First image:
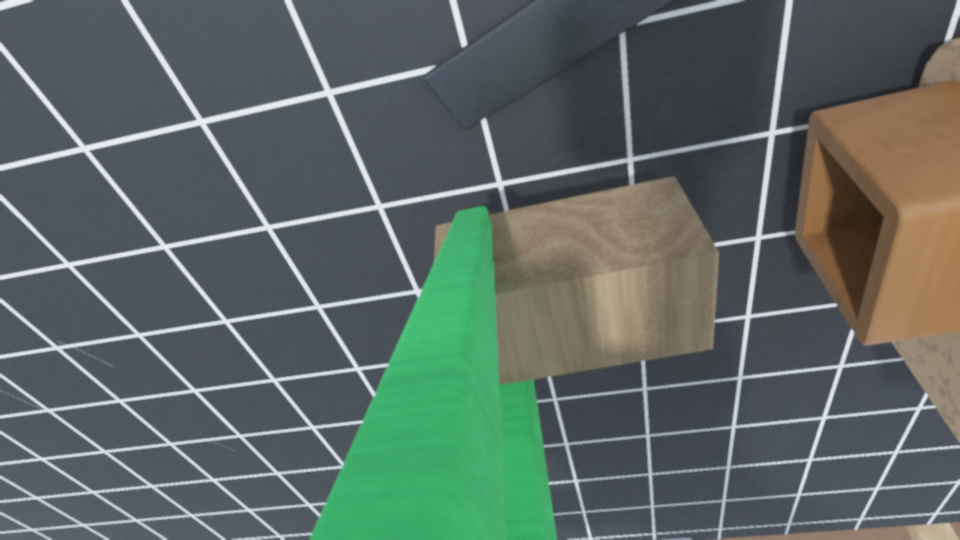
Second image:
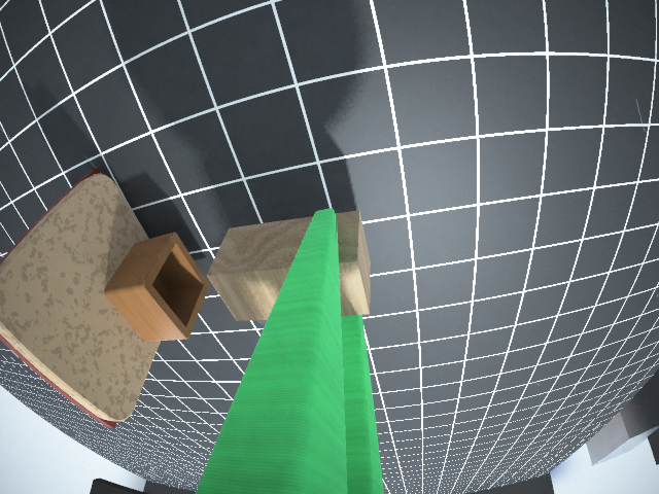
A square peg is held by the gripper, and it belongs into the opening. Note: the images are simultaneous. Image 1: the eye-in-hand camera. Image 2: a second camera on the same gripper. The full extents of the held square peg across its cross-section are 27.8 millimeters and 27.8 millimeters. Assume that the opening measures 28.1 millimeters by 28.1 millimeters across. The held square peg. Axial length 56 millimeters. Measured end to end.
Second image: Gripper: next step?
Tilt the square peg's tail end 5° toward the top of the picture, pivoting on its tip. Turn it 2° clockwise, as seen from its tail end. Move the square peg 0.2 cm away from the viewer. Then guide it straight in.
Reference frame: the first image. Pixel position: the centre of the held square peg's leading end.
(693, 261)
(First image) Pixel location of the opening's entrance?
(836, 227)
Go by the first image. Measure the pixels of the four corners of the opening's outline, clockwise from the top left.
(816, 136), (884, 217), (857, 320), (802, 235)
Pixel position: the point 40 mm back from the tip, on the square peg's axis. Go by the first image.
(516, 294)
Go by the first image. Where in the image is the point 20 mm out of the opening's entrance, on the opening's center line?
(736, 246)
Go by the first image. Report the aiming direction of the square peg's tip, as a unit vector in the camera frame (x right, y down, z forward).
[0.97, -0.19, -0.12]
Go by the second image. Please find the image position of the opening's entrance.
(180, 284)
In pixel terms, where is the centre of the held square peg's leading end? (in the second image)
(232, 274)
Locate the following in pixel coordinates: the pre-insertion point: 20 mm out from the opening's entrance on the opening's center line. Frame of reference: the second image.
(215, 278)
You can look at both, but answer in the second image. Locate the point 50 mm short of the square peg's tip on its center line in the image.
(349, 263)
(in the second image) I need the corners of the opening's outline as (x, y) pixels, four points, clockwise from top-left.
(176, 242), (203, 284), (186, 327), (152, 284)
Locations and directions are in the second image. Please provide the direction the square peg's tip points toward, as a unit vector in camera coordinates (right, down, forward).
[-0.97, 0.11, 0.22]
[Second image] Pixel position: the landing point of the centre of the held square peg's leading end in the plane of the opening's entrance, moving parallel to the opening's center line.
(178, 284)
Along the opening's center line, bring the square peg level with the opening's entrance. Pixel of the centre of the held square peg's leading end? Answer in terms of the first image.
(837, 234)
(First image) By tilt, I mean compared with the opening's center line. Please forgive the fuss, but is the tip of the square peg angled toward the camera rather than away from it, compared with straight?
No
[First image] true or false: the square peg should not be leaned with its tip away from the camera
true
